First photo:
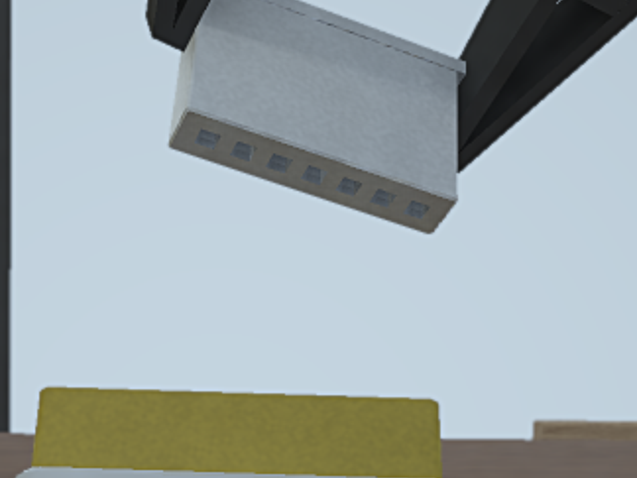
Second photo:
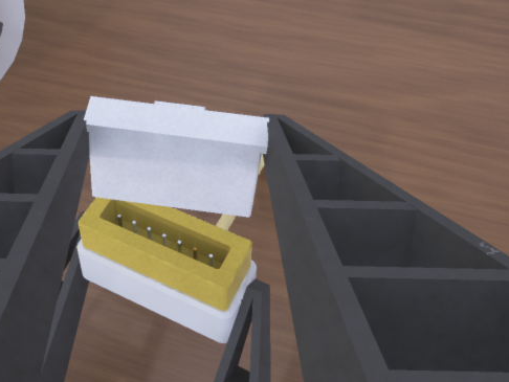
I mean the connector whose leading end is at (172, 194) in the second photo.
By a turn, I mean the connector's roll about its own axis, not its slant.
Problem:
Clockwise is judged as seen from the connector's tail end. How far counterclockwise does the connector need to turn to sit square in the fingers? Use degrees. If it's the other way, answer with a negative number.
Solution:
+7
